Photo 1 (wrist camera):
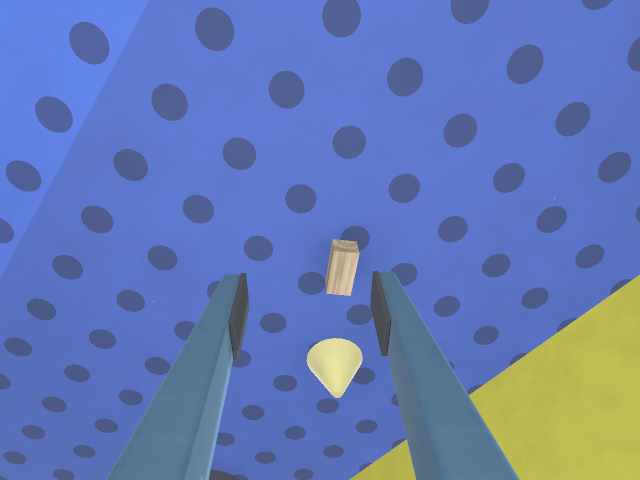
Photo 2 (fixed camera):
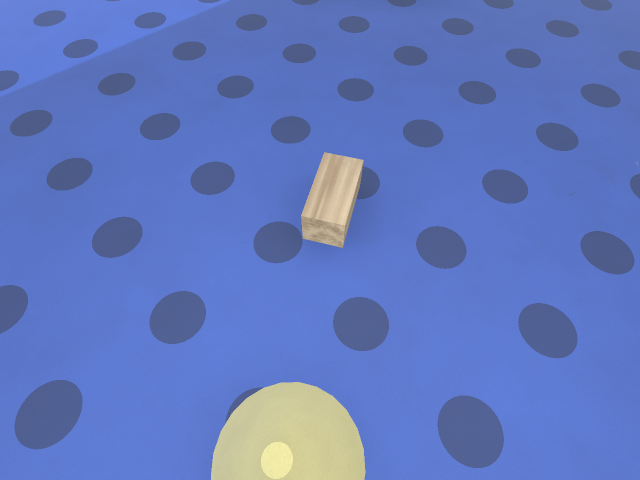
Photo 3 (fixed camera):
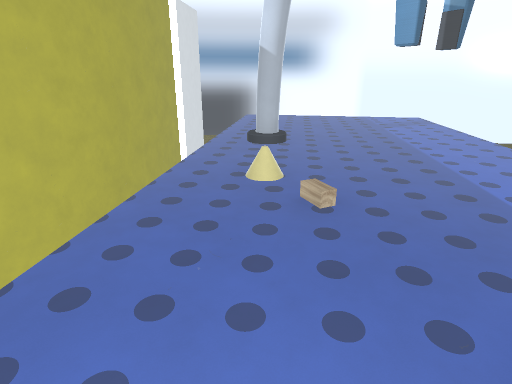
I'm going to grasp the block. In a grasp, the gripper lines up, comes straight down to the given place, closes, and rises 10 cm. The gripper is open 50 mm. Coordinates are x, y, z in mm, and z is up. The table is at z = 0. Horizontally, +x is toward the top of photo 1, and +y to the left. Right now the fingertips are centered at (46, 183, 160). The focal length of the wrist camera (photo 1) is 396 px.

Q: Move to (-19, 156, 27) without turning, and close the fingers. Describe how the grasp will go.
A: The fingers miss it, and close on air.
